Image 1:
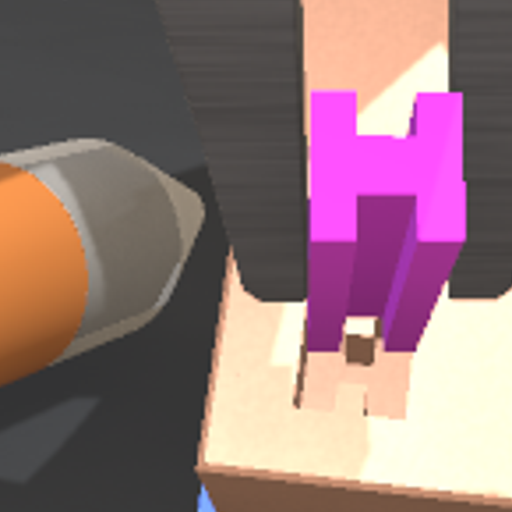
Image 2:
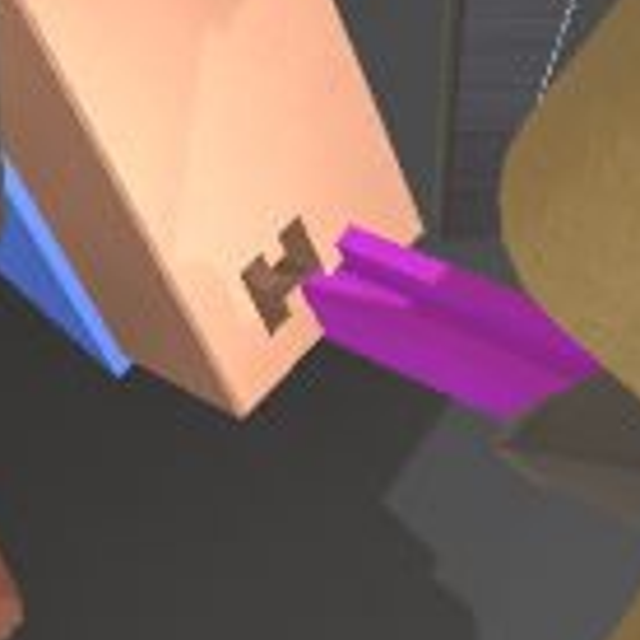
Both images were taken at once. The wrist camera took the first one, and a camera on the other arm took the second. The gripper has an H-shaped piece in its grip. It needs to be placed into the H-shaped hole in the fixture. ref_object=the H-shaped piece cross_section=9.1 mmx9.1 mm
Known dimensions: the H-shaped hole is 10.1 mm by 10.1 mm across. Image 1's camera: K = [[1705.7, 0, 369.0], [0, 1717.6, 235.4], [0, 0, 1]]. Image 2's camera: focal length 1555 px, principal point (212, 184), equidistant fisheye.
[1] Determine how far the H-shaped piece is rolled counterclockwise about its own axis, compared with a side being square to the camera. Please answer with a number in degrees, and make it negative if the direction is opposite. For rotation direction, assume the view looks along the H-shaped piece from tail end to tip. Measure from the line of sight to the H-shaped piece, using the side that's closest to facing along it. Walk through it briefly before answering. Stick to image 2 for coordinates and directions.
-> Across its tip, its midline runs from (313, 314) to (362, 249)
Square to the camera, that would run from (321, 321) to (355, 242)
So it's rolled about 24° clockwise
Final answer: -24
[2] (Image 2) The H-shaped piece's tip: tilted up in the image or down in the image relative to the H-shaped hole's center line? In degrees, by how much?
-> 1° up
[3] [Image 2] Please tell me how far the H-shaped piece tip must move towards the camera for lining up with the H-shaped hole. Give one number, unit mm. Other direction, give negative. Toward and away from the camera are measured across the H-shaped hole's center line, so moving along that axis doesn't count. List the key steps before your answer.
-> Image 2: tip at (338, 281), H-shaped hole at (284, 276)
Image 1: tip at (361, 297), H-shaped hole at (355, 359)
Let g be the gap along the axis, d the offset away from image 2's camera, and s the offset downward in image 2
s ≈ -1.7 mm
In image 2 it looks 5.5 mm out along the axis: 0.73 g + 0.68 d = 5.5
In image 1 it looks 5.2 mm out along the axis: 0.27 g - 0.88 d - 0.38 s = 5.2
Solving: g = 9.6 mm, d = -2.2 mm
Final answer: -2.2
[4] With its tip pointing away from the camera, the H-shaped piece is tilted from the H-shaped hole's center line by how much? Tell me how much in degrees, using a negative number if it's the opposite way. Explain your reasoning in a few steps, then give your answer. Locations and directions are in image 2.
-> If it were straight, the H-shaped piece would be seen about 49° from end-on
It's seen about 56° from end-on
Its tail end leans 56 - 49 = 7° away from the camera, so its tip points towards the camera
Final answer: -7
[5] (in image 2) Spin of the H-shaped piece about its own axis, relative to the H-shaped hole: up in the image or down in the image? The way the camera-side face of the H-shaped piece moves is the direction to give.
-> down
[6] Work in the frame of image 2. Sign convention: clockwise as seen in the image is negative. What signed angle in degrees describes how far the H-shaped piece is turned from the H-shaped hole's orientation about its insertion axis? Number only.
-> 7
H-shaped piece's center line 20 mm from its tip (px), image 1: (371, 248)
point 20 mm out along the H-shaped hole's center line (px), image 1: (353, 290)
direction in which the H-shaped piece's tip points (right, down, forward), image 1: [-0.04, 0.21, 0.98]
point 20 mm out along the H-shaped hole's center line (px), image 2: (415, 330)
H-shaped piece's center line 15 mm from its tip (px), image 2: (450, 330)
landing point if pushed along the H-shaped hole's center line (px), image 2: (277, 257)
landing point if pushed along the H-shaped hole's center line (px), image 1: (362, 329)
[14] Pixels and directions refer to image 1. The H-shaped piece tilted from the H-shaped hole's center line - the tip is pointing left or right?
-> left
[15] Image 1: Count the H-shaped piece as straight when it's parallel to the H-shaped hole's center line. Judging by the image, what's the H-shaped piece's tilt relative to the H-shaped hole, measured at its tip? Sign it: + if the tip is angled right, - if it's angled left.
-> -2°
